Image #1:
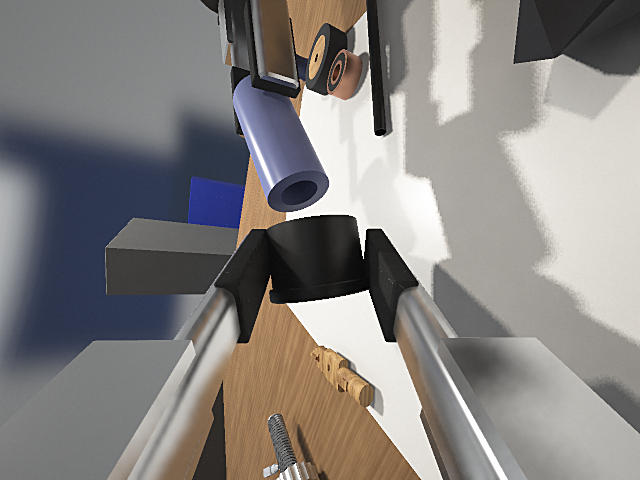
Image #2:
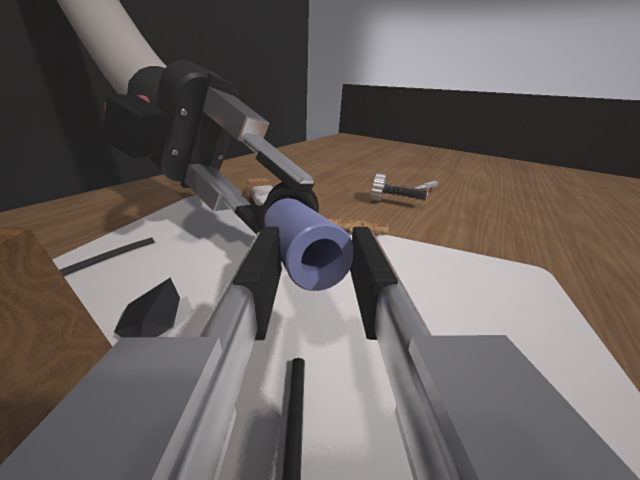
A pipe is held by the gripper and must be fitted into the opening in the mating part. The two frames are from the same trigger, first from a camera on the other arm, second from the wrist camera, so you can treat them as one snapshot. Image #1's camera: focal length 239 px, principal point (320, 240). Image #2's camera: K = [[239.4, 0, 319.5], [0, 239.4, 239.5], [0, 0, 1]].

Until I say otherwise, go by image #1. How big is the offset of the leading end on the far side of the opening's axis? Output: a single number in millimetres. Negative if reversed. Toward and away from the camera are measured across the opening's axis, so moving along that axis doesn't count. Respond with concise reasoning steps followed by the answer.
Image #1: leading end at (299, 193), opening at (311, 226)
Image #2: leading end at (288, 221), opening at (288, 218)
Let g be the gap along the axis, d the offset away from image #1's camera, and s the offset to the right in image #1
s ≈ -3.5 mm
In image #1 it looks 15.8 mm out along the axis: 0.98 g - 0.19 d = 15.8
In image #2 it looks 0.2 mm across the axis (right is positive): 0.99 d - 0.15 s = 0.2
Solving: g = 16.1 mm, d = -0.3 mm
Answer: -0.3

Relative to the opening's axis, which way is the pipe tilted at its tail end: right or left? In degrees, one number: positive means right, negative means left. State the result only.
-13

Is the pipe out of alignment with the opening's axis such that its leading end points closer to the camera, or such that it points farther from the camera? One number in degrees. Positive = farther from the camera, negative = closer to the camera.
-14
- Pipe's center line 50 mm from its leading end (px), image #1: (268, 118)
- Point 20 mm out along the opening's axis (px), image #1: (305, 184)
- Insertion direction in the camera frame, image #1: [0.14, 0.98, -0.13]
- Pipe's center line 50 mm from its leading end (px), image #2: (311, 247)
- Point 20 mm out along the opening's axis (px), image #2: (285, 228)
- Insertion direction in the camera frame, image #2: [-0.02, -0.40, 0.91]
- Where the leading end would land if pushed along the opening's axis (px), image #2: (290, 214)
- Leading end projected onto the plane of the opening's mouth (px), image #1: (303, 227)

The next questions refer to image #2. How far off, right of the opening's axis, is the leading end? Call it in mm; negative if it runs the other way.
0.2
